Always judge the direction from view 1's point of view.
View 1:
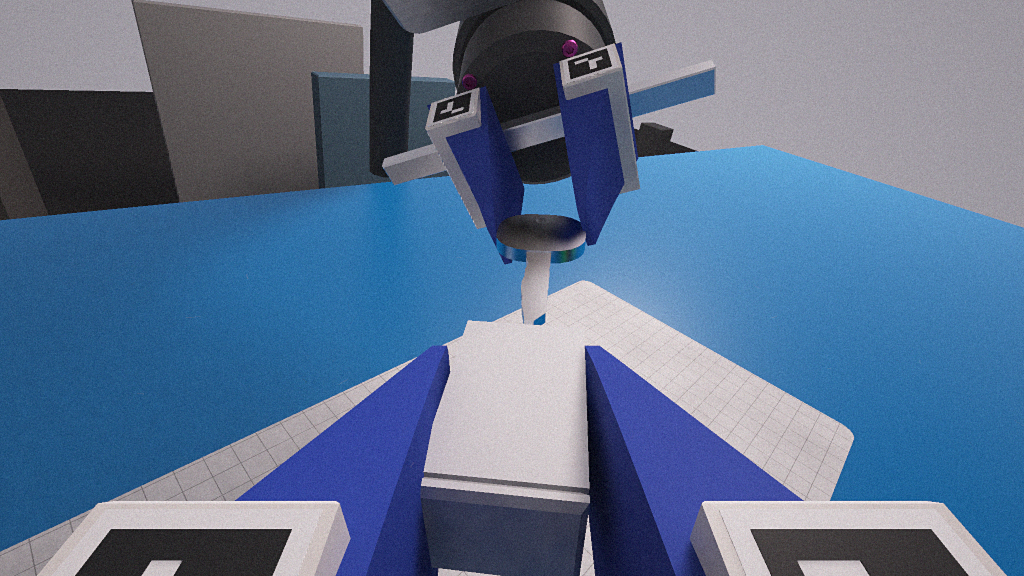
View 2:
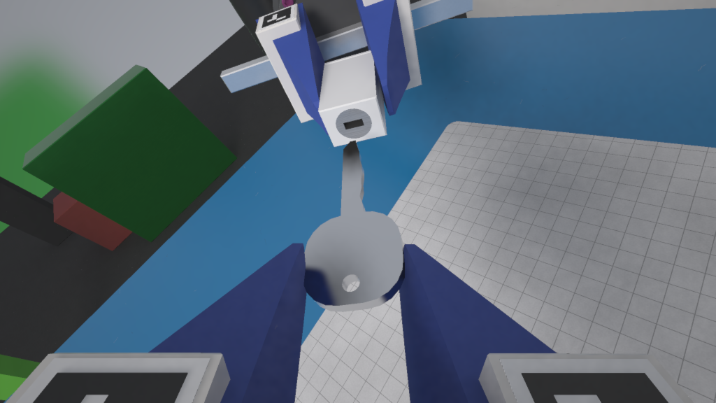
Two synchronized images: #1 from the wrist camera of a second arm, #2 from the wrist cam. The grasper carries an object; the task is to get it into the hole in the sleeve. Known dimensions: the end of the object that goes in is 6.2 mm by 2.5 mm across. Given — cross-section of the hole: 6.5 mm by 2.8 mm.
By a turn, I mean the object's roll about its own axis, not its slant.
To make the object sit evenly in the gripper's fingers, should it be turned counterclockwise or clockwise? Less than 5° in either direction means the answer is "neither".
Counterclockwise

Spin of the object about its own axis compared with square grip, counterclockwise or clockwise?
Clockwise
